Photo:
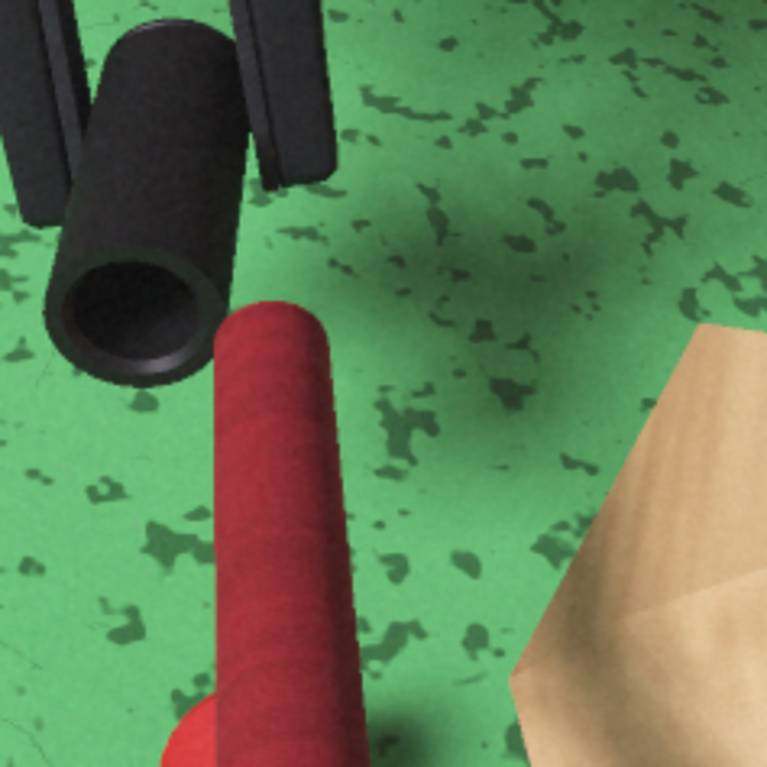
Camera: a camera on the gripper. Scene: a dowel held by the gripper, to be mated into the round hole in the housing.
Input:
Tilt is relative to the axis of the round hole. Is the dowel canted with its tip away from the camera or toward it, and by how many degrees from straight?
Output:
Tip away from the camera, 5.7°
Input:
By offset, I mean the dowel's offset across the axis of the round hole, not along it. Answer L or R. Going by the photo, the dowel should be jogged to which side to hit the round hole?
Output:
L
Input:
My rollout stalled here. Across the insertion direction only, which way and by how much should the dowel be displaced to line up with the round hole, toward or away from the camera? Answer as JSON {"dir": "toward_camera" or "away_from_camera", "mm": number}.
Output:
{"dir": "away_from_camera", "mm": 6.2}
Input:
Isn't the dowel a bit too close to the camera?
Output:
Yes
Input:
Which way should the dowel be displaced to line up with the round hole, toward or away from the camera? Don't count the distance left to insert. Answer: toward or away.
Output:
away
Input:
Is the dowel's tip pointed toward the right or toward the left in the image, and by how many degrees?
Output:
Toward the left, 4.6°
